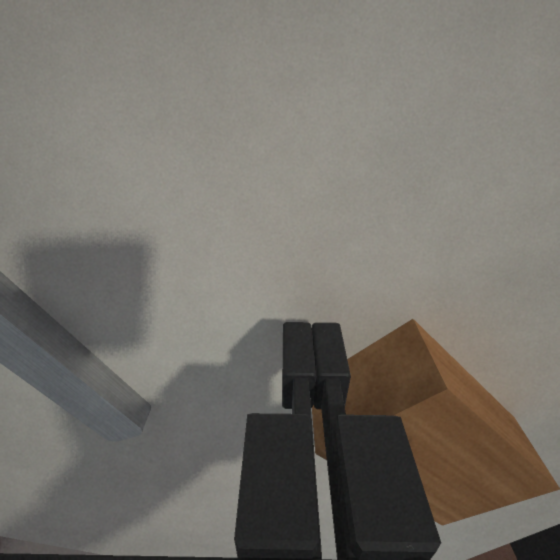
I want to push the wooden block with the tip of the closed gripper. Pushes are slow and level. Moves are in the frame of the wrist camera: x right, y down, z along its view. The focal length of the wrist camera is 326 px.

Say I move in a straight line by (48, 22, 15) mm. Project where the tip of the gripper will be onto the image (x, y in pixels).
(431, 390)

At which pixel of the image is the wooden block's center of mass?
(429, 433)

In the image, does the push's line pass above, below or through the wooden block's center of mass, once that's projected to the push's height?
Above it

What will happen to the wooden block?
It slides, and turns clockwise by about 20° (seen from above).
